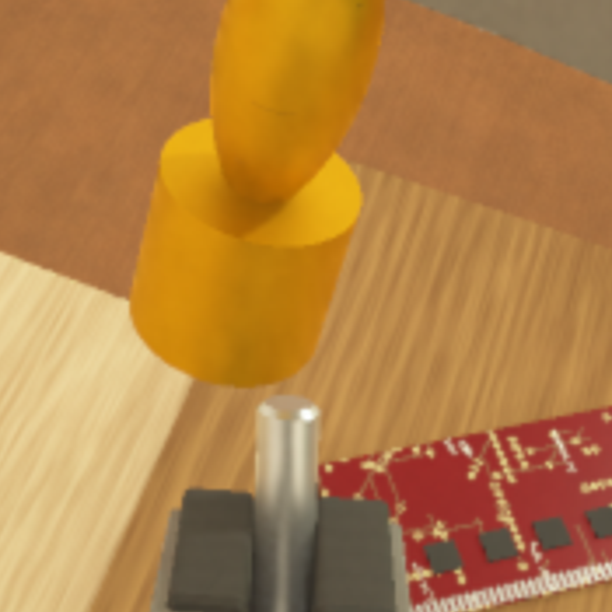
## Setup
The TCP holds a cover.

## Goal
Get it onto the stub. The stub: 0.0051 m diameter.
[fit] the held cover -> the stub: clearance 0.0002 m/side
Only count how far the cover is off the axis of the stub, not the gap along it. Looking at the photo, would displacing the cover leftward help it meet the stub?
No

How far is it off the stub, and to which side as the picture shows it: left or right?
5 mm to the left

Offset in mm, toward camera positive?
7 mm

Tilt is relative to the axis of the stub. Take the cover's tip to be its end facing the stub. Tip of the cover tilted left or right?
Left

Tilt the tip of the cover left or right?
Right

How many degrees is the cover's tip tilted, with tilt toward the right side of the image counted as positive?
-10.4°

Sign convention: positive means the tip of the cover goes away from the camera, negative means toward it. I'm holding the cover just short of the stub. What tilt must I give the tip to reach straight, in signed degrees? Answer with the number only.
-26.1

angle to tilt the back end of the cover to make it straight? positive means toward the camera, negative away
-26.1°

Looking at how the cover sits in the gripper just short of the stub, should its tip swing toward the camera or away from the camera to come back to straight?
Its tip should swing 26.1° toward the camera.
